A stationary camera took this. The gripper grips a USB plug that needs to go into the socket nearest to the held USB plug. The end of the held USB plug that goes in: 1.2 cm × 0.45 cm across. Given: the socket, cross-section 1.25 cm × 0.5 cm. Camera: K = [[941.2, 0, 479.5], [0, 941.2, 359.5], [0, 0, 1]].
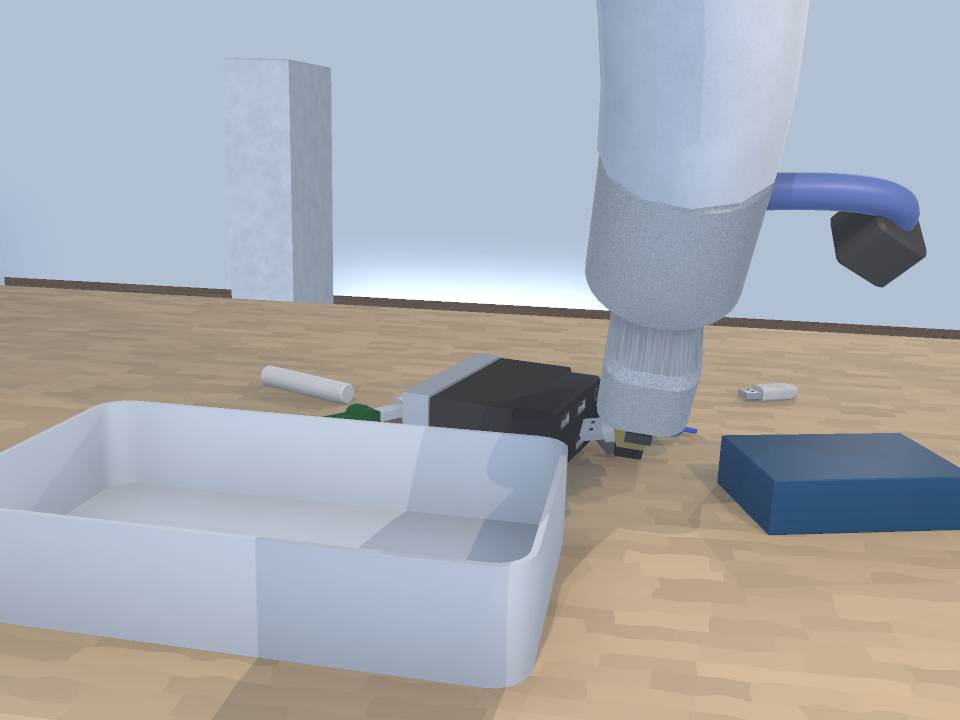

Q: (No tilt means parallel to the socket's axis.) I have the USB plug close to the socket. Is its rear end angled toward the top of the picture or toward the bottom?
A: Top

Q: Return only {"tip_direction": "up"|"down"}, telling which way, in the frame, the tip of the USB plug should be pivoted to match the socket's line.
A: {"tip_direction": "up"}

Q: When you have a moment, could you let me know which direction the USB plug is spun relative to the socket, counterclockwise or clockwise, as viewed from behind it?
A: Counterclockwise

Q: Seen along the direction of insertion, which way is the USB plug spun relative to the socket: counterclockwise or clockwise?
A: It's spun counterclockwise.

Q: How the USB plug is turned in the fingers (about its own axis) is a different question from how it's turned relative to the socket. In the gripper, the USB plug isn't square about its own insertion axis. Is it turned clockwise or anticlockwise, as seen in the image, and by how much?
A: clockwise, 8°

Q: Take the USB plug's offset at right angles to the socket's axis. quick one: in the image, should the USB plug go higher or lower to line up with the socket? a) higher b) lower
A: a

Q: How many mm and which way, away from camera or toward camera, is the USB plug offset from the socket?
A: 5.9 mm toward the camera.

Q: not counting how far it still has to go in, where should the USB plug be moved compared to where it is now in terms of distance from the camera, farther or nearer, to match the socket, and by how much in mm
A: farther, 5.9 mm

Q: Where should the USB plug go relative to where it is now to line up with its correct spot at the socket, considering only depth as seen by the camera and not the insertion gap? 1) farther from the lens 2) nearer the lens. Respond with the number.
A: 1
